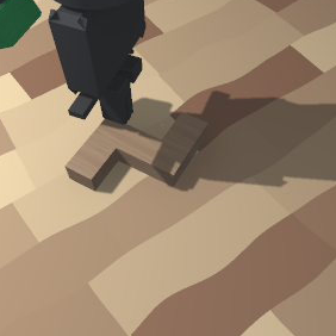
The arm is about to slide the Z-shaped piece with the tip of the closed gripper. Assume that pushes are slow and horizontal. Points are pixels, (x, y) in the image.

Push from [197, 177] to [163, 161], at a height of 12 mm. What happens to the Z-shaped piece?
It slides along with almost no turn.
